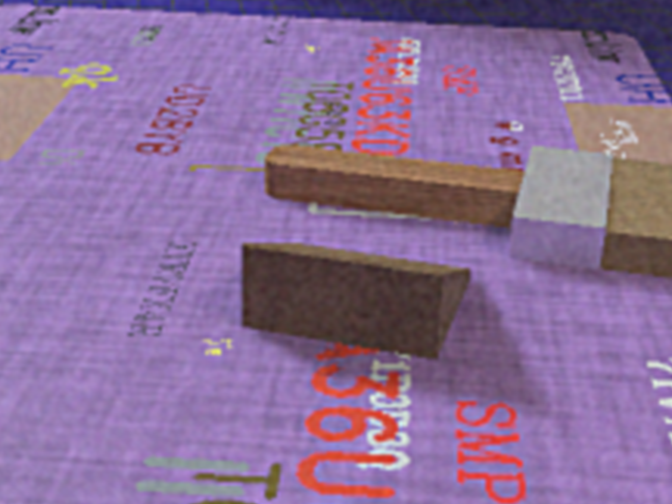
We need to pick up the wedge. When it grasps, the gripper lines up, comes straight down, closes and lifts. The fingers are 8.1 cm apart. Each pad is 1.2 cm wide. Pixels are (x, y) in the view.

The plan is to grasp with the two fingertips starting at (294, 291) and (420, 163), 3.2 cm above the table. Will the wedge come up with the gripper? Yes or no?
No
